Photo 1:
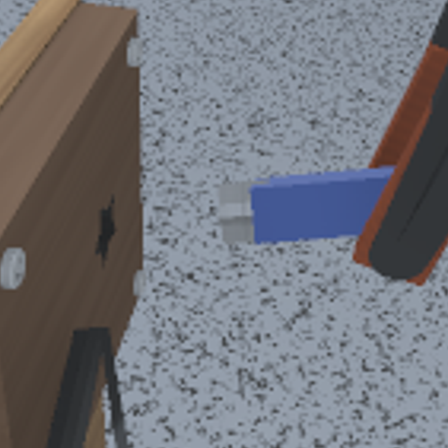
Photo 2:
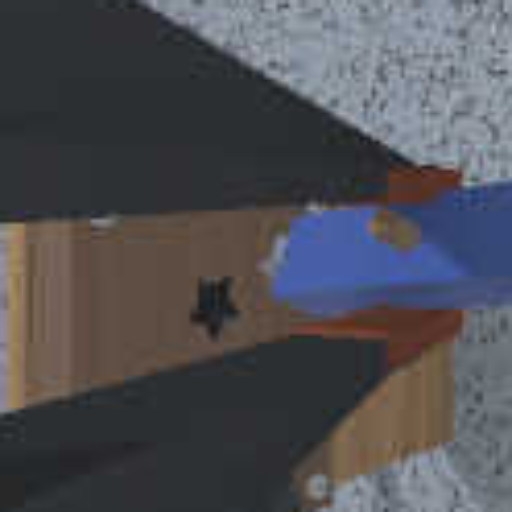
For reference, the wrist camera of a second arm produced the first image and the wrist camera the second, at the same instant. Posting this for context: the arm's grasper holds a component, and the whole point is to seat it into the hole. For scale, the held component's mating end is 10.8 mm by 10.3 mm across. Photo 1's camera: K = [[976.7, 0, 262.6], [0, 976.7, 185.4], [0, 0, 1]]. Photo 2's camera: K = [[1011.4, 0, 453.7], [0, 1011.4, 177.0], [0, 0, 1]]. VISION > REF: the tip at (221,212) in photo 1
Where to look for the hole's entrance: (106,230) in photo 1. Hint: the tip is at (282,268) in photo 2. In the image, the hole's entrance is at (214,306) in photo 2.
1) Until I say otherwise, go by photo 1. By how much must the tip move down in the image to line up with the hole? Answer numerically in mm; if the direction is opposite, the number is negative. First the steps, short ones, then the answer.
Tip at (221,212), hole at (106,230)
Gap along the axis ≈ 18.6 mm
Pushed straight in, it lands at (118,198)
Its miss has a component of 33.3 px up in the image
Scale that way ≈ 5.72 px/mm
Offset = 33.3 / 5.72 = 5.8 mm
Answer: 5.8

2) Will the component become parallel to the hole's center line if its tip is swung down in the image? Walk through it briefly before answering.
Tip at (221,212)
20 mm back along its center line: (334,203)
If it were straight, that would be at (334,228)
The difference has a component of 24.7 px up in the image
At about 5.73 px/mm, that's 24.7 / 5.73 = 4.3 mm
Its tail end leans asin(4.3 / 20) = 12° that way, so its tip points down in the image
Answer: no

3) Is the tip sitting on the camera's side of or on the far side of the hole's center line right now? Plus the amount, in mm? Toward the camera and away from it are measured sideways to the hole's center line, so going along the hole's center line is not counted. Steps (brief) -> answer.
Photo 1: tip at (221,212), hole at (106,230)
Photo 2: tip at (282,268), hole at (214,306)
Let g be the gap along the axis, d the offset away from photo 1's camera, and s the offset downward in photo 1
s ≈ -5.8 mm
In photo 1 it looks 19.4 mm out along the axis: 0.97 g + 0.24 d = 19.4
In photo 2 it looks -7.7 mm across the axis (down is positive): -0.89 d + 0.47 s = -7.7
Solving: g = 18.6 mm, d = 5.6 mm
Answer: far side, 5.6 mm

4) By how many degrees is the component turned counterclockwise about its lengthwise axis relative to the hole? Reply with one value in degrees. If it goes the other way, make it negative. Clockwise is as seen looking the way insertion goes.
-27

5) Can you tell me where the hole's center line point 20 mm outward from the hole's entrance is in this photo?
(220,246)

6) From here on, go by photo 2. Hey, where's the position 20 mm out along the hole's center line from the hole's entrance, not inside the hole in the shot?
(292,314)

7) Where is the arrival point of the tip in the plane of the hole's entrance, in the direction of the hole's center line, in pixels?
(209,263)
